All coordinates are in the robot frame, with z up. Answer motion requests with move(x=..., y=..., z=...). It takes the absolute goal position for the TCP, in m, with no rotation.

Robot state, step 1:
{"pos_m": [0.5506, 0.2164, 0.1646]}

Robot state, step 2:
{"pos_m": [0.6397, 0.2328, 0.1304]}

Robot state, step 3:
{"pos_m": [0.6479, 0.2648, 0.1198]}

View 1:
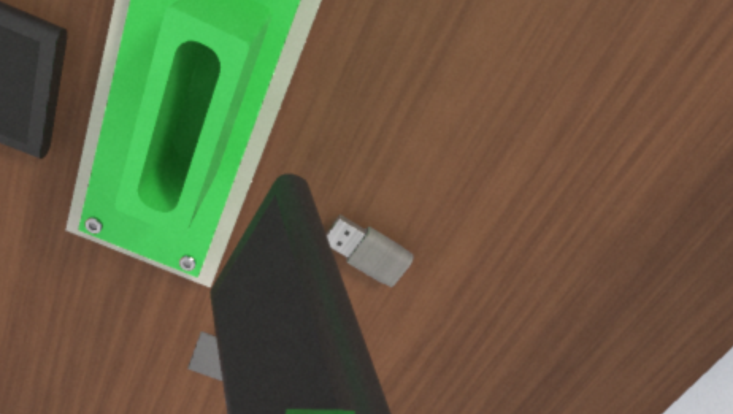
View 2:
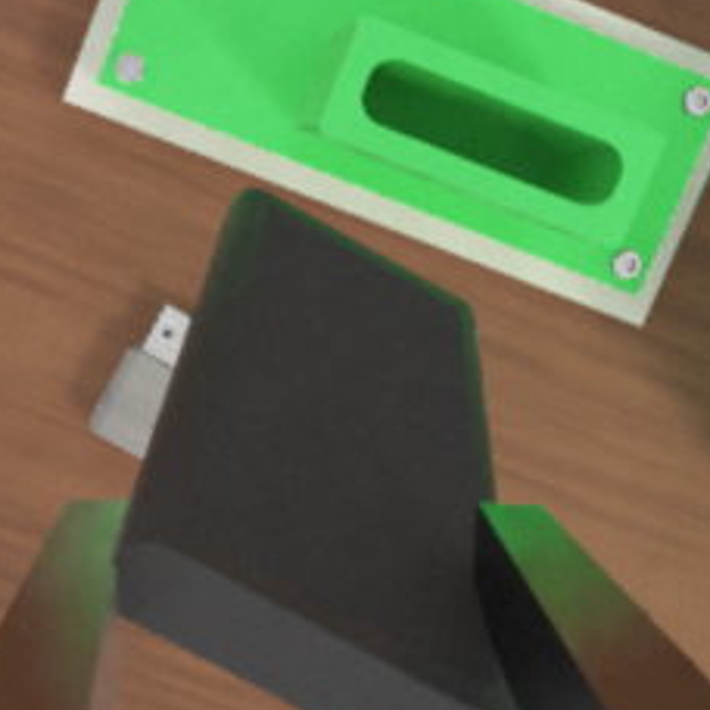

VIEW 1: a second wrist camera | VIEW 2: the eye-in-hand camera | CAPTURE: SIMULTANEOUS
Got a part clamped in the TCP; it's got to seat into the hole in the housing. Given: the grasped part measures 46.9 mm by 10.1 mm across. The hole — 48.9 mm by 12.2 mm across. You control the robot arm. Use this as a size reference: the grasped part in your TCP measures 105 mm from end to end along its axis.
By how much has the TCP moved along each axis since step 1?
[0.0973, 0.0484, -0.0448]
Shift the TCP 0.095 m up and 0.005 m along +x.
move(x=0.6529, y=0.2648, z=0.2148)
